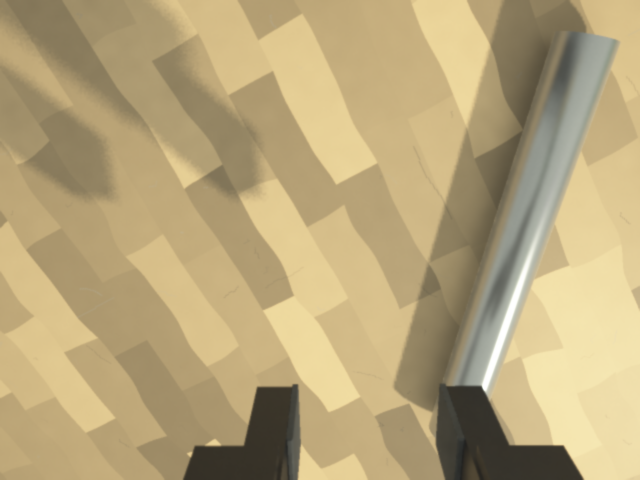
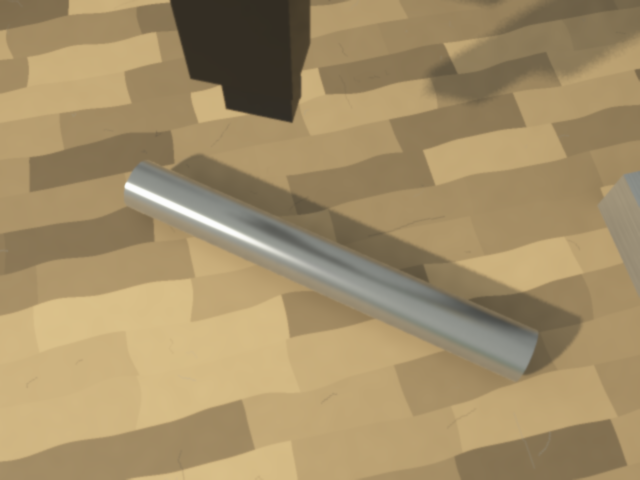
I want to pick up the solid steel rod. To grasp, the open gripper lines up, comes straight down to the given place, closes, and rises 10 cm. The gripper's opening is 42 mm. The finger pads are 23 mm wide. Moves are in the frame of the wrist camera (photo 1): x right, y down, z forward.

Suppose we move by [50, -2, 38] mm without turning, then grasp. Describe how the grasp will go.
The fingers miss it, and close on air.
